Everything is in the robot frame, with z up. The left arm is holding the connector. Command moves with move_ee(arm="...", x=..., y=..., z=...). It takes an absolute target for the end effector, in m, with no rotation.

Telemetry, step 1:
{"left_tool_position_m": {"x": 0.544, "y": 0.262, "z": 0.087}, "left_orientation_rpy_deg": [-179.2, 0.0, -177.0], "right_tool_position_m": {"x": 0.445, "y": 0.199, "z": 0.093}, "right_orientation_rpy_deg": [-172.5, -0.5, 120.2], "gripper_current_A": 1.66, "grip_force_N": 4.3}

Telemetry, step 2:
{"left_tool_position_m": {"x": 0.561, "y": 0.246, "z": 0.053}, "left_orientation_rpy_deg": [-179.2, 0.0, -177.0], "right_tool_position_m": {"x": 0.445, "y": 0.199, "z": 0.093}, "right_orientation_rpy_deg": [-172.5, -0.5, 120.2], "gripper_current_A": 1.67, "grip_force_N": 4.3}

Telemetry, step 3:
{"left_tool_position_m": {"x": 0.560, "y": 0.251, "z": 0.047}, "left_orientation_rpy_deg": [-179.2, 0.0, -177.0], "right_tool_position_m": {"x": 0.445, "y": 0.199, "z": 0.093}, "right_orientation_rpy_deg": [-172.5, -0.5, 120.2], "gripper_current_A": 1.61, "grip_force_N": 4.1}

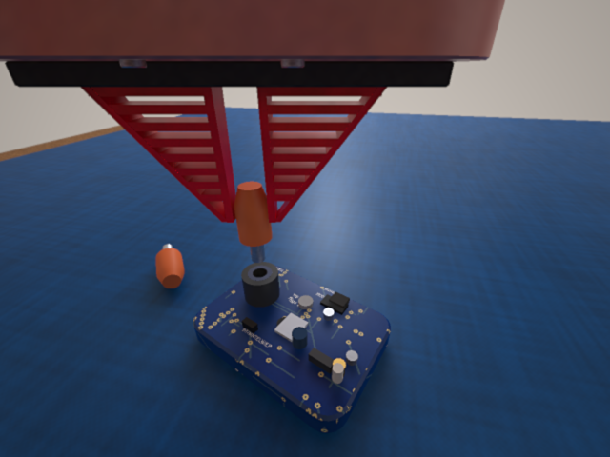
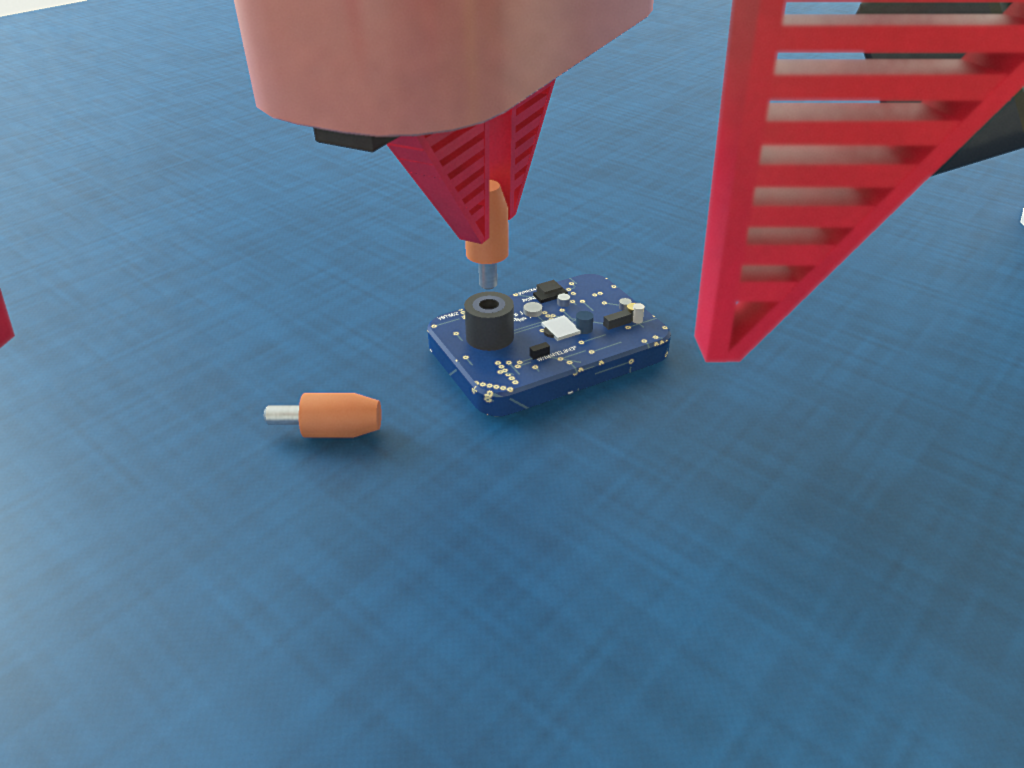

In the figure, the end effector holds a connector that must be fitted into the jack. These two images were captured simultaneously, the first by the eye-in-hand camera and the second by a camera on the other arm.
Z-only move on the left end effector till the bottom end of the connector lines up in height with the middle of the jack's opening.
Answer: move_ee(arm="left", x=0.560, y=0.251, z=0.041)

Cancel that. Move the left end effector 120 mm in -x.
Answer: move_ee(arm="left", x=0.440, y=0.251, z=0.047)
